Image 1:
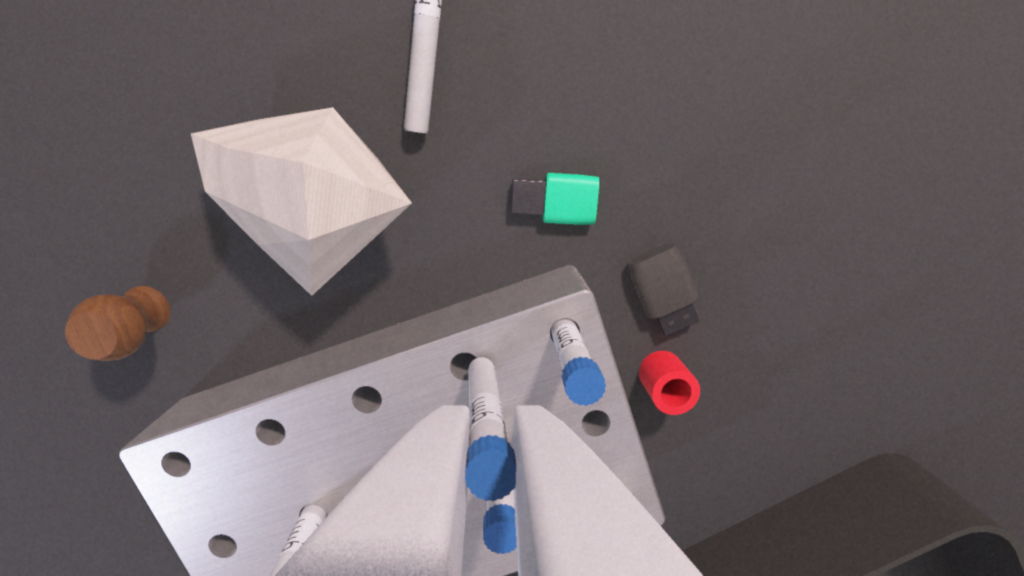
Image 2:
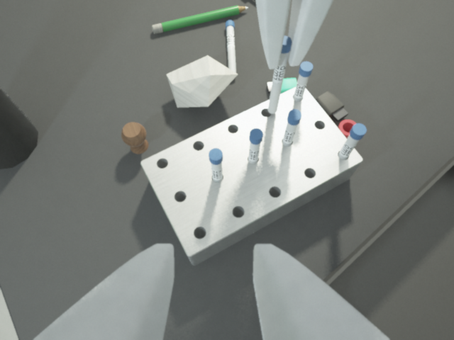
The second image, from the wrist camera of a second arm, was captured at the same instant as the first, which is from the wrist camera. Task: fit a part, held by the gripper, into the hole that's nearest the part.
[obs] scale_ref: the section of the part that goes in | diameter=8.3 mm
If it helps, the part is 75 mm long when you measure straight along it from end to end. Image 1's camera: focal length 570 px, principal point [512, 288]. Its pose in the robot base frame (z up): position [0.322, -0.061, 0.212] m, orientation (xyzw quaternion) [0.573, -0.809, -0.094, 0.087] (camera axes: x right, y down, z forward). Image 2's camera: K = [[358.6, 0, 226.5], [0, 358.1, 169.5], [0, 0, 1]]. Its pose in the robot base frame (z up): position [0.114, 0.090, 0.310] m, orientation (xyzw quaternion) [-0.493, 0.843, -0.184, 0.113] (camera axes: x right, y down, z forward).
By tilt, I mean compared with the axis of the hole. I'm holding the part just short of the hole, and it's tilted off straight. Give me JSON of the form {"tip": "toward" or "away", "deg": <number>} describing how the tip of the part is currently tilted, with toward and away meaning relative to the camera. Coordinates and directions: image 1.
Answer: {"tip": "away", "deg": 7}
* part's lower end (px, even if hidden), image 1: [481, 369]
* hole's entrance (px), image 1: [464, 366]
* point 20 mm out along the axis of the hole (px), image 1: [461, 392]
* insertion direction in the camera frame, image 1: [-0.03, -0.25, 0.97]
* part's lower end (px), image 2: [272, 110]
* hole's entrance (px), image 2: [266, 112]
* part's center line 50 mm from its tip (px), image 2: [280, 67]
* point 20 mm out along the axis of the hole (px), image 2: [268, 99]
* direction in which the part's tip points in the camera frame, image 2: [-0.01, 0.53, 0.85]
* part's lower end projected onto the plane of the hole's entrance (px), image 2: [272, 111]
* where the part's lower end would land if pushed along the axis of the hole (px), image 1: [481, 366]
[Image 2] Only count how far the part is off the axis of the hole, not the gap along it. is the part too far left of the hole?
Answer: no
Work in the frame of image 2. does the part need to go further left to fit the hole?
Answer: yes
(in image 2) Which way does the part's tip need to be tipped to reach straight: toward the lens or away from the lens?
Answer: Away from the lens, by 7°.
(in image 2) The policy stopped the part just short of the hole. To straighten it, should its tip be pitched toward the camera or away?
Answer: Its tip should be pitched away from the camera.
